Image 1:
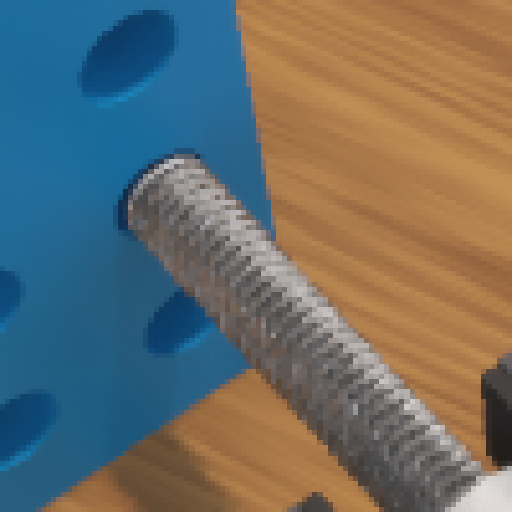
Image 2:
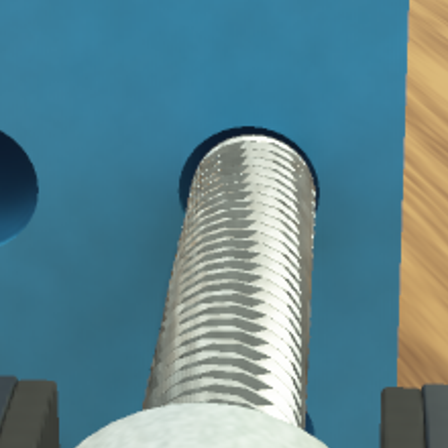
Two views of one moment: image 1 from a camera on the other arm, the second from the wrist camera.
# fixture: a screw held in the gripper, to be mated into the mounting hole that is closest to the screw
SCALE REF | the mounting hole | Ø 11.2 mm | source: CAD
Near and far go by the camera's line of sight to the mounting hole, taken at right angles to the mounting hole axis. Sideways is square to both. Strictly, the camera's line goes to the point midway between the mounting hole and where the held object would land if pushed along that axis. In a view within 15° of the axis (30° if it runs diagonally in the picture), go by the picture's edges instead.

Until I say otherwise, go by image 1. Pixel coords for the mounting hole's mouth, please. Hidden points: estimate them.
[160, 194]

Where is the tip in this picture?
[163, 192]

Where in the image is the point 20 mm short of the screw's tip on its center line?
[278, 319]

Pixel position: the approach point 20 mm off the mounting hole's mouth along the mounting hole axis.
[275, 321]

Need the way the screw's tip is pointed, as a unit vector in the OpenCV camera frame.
[-0.62, -0.56, 0.55]

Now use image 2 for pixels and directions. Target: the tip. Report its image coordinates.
[253, 190]

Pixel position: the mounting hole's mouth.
[249, 192]

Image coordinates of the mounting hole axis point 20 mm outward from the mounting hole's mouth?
[234, 303]

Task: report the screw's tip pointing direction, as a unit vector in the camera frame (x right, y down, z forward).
[0.01, -0.33, 0.94]

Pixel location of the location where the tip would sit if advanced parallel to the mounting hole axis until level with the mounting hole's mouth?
[253, 189]

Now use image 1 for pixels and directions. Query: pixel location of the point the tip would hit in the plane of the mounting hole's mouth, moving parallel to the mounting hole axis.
[163, 191]

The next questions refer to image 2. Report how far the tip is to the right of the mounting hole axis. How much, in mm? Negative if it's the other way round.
+0.3

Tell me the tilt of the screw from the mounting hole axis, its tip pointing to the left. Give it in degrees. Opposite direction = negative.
0

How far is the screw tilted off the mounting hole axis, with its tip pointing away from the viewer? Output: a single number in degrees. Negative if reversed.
0

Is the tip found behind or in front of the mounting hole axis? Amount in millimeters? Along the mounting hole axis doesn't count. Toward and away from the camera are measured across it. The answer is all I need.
0.3 mm in front

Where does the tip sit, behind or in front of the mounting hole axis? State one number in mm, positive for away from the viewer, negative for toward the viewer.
-0.3
